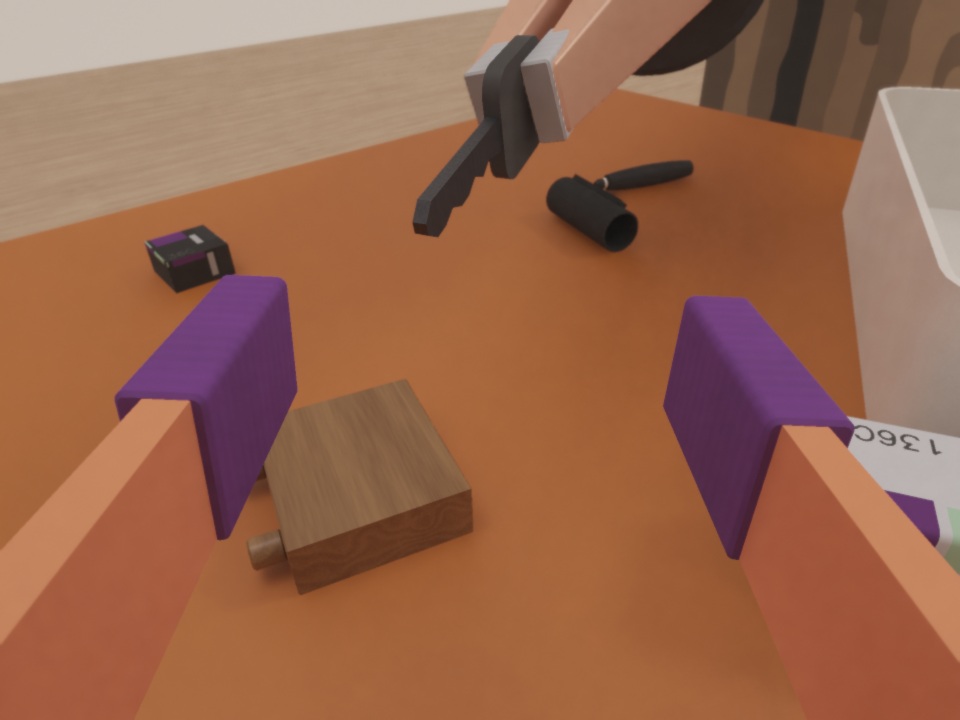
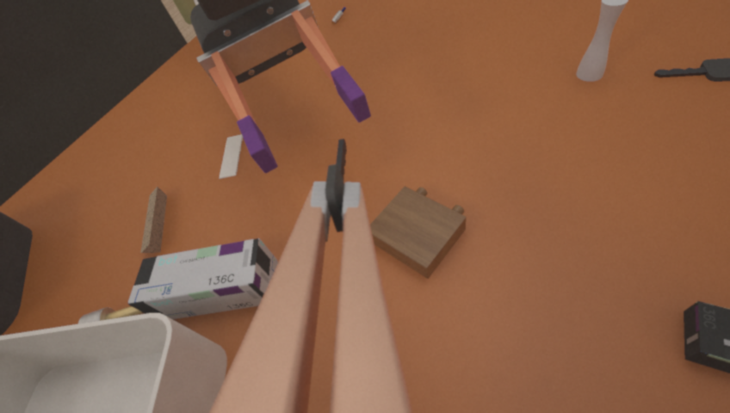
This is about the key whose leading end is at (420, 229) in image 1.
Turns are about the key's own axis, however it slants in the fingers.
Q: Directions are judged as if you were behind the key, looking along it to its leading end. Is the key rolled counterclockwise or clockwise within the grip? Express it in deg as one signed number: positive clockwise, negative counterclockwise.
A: -12
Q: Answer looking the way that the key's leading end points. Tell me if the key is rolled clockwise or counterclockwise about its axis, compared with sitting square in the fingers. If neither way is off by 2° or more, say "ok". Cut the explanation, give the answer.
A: Counterclockwise
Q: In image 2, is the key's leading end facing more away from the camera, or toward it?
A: Away
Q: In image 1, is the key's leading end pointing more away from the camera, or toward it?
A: Toward
